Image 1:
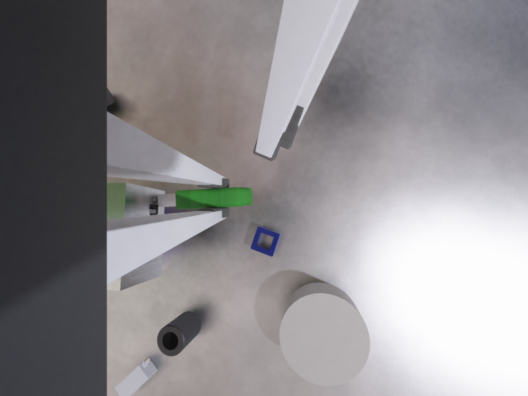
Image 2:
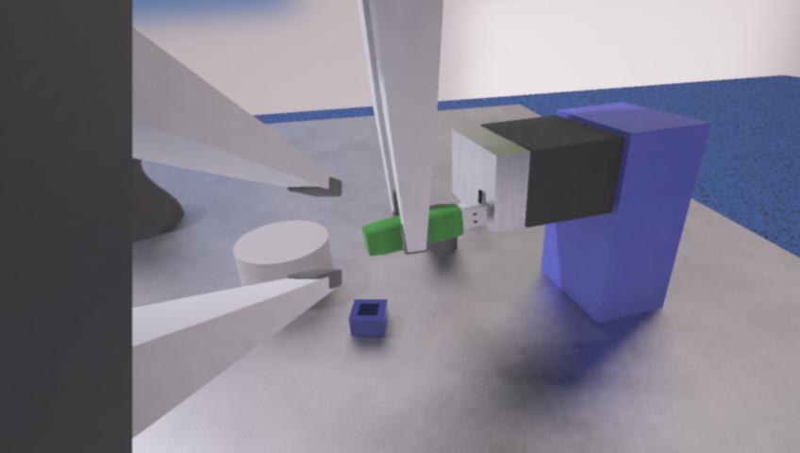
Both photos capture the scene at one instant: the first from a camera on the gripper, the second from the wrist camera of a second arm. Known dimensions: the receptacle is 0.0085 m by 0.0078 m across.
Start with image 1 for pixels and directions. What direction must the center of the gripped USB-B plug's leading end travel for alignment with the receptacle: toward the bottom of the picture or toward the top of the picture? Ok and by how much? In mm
Down, 6 mm
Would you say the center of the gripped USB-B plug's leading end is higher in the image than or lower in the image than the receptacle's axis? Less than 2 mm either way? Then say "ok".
Higher
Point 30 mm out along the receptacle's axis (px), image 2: (418, 209)
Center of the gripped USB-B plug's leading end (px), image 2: (483, 212)
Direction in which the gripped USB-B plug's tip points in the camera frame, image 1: [-0.99, 0.05, 0.10]
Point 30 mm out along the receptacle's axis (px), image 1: (203, 211)
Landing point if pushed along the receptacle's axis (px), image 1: (158, 200)
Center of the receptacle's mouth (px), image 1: (153, 211)
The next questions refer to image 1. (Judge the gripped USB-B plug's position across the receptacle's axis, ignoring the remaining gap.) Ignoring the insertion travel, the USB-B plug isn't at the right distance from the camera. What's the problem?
It's too far from the camera.
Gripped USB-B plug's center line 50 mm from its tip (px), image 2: (374, 239)
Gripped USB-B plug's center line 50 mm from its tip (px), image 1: (244, 196)
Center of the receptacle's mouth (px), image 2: (481, 198)
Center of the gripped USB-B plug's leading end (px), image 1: (160, 200)
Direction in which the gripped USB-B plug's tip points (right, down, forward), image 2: [0.95, -0.23, 0.20]
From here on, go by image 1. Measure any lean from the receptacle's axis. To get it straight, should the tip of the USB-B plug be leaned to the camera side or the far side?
Lean it 4° to the far side.
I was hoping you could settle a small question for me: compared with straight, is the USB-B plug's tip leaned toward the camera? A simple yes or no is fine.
Yes
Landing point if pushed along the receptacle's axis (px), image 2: (487, 212)
